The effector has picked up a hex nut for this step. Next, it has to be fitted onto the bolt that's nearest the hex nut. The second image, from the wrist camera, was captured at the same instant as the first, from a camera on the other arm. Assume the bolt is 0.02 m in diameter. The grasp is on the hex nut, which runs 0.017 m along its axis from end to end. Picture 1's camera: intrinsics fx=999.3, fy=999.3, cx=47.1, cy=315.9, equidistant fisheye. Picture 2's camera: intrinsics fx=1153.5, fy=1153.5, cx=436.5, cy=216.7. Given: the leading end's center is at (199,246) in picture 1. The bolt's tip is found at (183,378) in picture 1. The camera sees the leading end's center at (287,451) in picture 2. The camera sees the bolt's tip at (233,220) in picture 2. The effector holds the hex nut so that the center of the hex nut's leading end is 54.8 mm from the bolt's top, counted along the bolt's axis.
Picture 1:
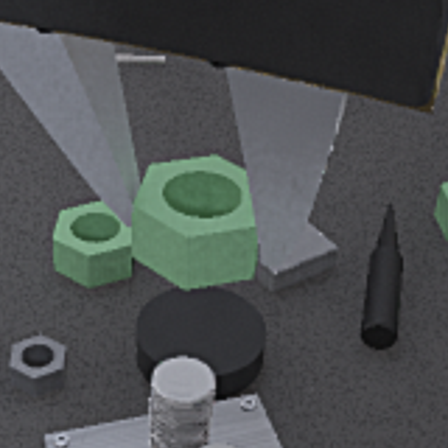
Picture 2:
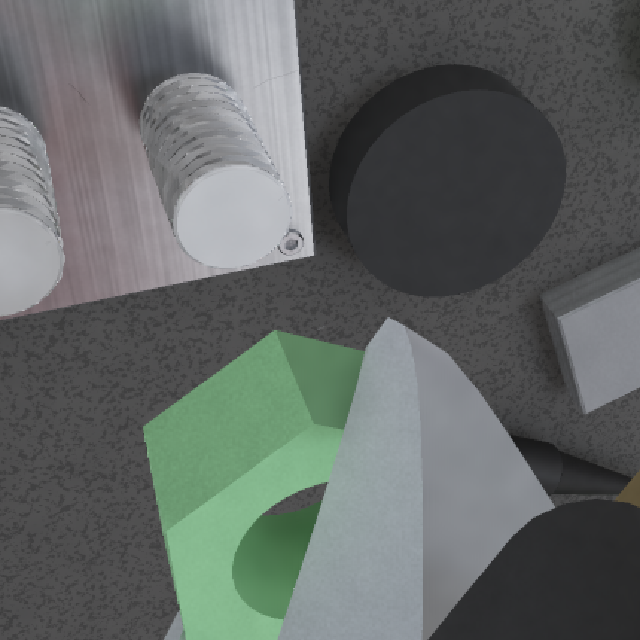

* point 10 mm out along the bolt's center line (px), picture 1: (185,355)
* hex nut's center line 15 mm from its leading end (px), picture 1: (202,200)
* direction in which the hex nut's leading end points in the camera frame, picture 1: [0.05, 0.74, 0.67]
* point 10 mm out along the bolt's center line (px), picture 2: (247,251)
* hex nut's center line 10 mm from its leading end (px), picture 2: (308,508)
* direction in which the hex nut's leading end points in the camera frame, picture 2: [-0.35, -0.49, 0.80]
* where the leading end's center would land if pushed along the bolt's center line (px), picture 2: (204,227)
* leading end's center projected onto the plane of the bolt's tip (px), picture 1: (189,389)
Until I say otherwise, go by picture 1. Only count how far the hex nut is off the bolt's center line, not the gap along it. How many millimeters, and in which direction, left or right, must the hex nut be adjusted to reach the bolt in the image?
2.0 mm, left
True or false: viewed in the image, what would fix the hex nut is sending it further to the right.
False
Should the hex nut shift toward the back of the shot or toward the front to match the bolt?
Toward the back
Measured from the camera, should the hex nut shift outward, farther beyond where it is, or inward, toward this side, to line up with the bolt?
Outward
